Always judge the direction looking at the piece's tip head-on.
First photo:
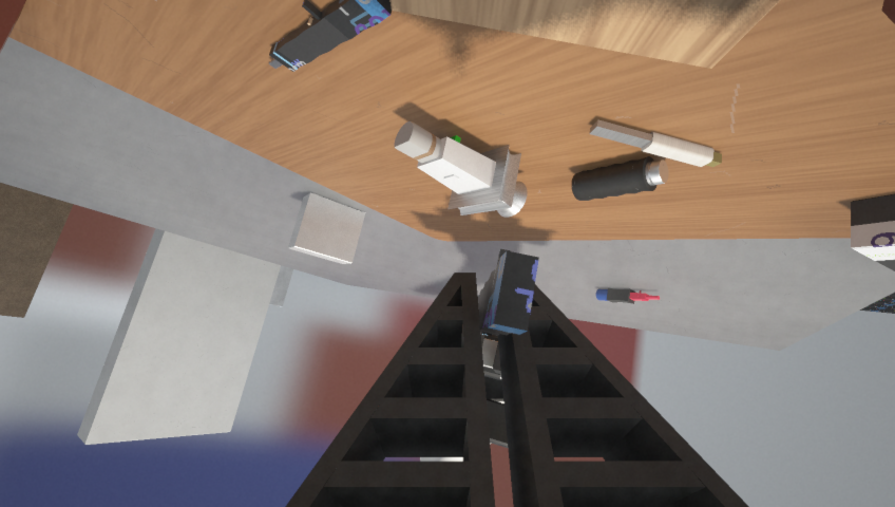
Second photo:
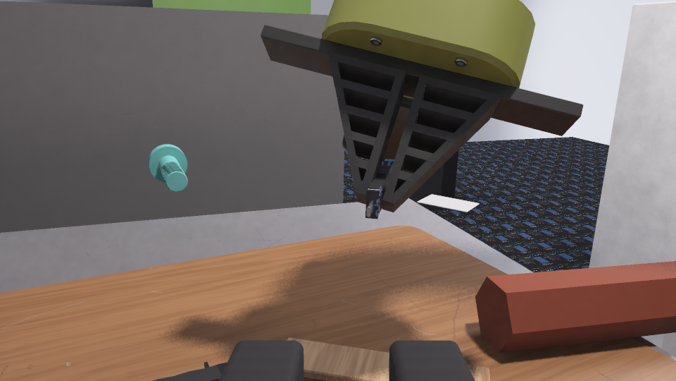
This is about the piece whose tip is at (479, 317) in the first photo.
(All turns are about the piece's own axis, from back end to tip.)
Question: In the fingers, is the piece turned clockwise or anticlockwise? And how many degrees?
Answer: 12° anticlockwise
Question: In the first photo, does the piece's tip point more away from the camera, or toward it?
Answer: away
